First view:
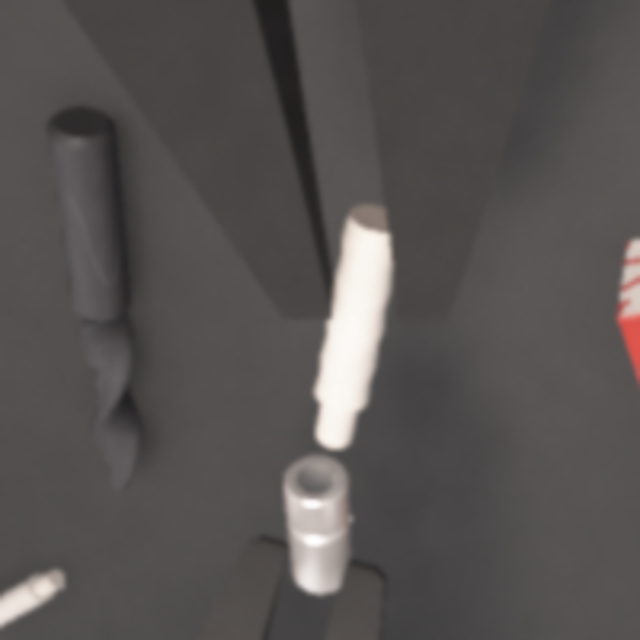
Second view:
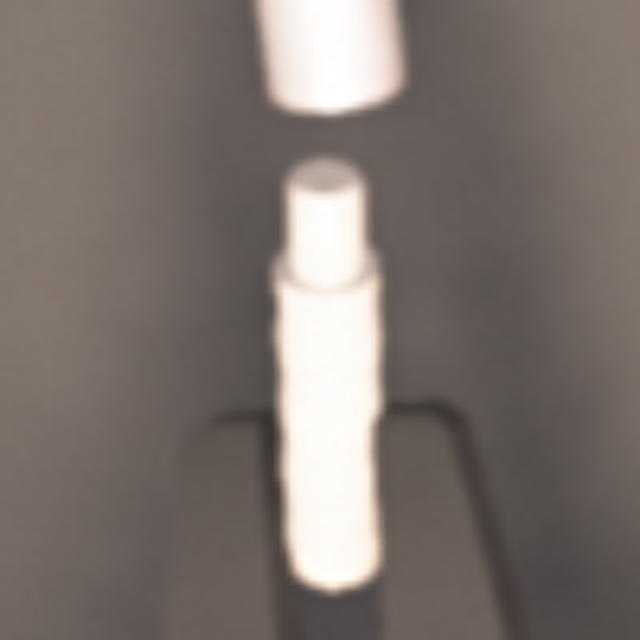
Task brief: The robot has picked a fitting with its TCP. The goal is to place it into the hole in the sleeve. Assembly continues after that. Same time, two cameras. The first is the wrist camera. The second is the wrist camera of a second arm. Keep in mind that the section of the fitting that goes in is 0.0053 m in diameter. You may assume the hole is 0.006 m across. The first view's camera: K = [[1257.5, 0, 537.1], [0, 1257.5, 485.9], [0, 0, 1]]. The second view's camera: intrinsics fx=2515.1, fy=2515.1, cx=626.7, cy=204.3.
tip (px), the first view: [333, 436]
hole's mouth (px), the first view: [316, 478]
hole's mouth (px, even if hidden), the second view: [338, 90]
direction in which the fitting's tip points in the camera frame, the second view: [0.04, -0.83, -0.55]

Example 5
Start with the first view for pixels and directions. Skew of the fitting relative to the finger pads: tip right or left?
left
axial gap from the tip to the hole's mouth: 7.5 mm
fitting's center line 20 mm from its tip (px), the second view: [330, 392]
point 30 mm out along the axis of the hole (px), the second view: [387, 466]
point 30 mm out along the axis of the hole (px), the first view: [306, 341]
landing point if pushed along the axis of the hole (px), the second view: [311, 82]

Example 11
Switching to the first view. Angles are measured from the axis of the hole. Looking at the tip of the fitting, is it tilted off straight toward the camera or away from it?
Toward

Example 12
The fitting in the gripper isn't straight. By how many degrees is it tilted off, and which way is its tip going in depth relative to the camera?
11.4°, tip toward the camera
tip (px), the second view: [324, 179]

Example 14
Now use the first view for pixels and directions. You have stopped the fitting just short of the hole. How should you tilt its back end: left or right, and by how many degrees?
Left, 10.9°

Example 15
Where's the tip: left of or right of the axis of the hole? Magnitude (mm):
2.9 mm right

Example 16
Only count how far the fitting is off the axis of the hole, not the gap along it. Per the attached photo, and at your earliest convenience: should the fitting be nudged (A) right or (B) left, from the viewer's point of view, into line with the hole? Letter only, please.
B
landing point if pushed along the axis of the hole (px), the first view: [335, 468]
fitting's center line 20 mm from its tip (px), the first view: [355, 325]

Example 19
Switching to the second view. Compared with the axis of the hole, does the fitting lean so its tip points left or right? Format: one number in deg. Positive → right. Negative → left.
5.1

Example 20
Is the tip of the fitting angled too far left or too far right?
Too far right

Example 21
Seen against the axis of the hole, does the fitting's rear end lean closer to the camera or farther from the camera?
farther
